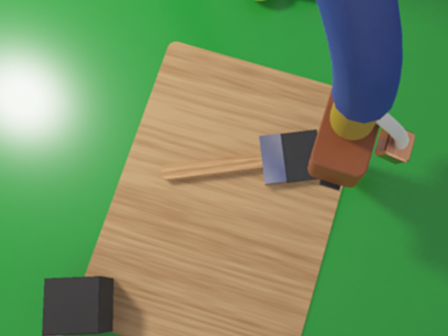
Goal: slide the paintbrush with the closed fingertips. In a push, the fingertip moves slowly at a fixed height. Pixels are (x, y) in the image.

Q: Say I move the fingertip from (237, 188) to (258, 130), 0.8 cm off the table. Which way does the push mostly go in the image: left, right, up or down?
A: up

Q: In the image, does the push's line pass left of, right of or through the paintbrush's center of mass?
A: Left of it

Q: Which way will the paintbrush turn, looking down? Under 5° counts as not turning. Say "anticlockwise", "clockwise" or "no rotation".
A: clockwise
